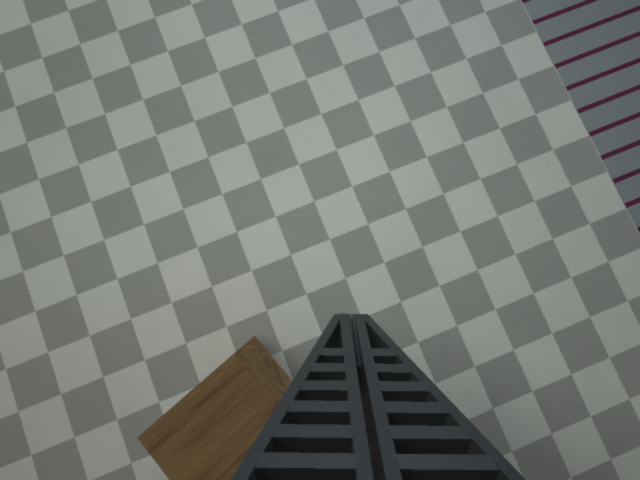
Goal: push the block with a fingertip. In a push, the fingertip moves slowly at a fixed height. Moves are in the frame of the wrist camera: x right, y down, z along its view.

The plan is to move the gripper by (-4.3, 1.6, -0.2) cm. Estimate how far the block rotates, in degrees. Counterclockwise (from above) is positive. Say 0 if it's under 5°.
38

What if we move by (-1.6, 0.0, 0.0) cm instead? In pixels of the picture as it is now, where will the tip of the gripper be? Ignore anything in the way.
(297, 327)

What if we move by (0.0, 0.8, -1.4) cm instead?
(355, 370)

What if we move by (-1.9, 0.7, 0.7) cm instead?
(286, 343)

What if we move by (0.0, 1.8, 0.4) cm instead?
(349, 383)
